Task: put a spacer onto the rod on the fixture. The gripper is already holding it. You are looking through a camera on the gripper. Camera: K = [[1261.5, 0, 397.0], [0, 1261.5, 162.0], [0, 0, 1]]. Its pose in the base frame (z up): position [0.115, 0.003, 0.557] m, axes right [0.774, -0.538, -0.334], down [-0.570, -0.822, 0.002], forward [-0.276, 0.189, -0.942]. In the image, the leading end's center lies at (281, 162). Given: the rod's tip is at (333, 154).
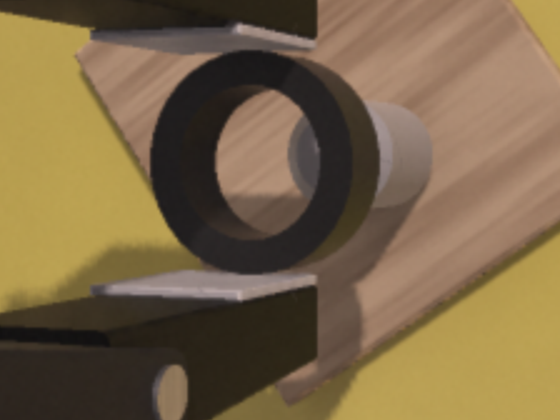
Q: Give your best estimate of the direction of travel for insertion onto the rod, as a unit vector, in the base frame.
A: [0.00, 0.00, -1.00]
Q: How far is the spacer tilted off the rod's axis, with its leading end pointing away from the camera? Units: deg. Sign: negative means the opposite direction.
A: 0
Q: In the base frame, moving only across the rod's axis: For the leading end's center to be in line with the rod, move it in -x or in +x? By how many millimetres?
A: 1 mm +x
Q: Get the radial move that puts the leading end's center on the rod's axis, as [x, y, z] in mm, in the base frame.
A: [0.5, 0.7, 0.0]
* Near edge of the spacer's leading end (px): (381, 162)
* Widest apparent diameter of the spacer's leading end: 212 px
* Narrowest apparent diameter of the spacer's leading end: 193 px
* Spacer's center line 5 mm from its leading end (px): (261, 162)
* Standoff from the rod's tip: 15 mm
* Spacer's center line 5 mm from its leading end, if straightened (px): (261, 162)
